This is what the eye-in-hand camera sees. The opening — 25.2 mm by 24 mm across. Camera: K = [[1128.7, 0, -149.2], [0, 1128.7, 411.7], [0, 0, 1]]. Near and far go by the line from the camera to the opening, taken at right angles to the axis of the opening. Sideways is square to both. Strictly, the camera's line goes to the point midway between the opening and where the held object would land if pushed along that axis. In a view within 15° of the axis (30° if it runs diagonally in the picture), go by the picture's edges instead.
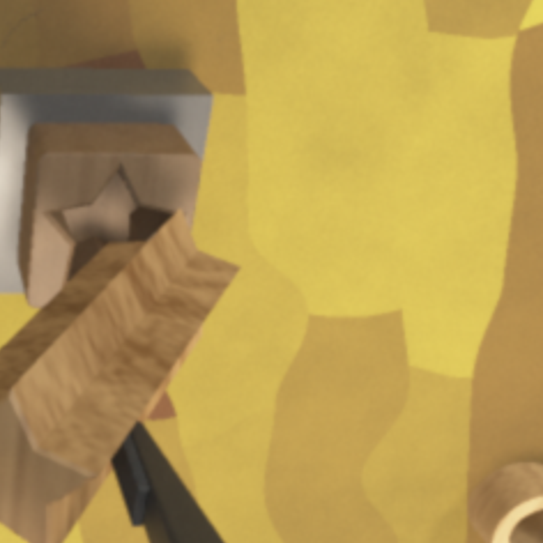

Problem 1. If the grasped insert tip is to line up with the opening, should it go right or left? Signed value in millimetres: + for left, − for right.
7
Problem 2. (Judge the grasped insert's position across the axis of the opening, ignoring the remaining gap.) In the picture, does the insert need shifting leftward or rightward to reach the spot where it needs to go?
It needs shifting leftward.
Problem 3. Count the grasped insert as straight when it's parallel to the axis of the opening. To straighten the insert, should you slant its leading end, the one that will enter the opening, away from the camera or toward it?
toward
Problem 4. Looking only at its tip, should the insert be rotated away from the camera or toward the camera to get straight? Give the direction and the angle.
Toward the camera, 17°
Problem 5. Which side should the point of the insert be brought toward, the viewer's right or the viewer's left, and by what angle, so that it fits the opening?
The viewer's left, 22°
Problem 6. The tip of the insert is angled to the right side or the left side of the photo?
It is angled to the right side.
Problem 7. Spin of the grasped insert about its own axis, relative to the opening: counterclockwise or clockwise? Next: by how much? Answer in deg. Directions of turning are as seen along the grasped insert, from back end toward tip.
0 degrees
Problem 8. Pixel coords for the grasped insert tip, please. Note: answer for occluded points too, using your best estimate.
[171, 274]
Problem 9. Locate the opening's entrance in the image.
[111, 234]
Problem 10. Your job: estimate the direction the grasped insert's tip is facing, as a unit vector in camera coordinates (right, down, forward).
[0.48, -0.41, 0.77]
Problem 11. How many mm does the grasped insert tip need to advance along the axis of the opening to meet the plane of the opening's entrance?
22 mm
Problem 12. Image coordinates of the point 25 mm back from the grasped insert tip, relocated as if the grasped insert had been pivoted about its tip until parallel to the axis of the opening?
[203, 335]
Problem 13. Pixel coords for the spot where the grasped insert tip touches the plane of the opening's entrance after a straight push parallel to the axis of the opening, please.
[147, 230]
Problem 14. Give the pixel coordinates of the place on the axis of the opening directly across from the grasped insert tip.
[131, 278]
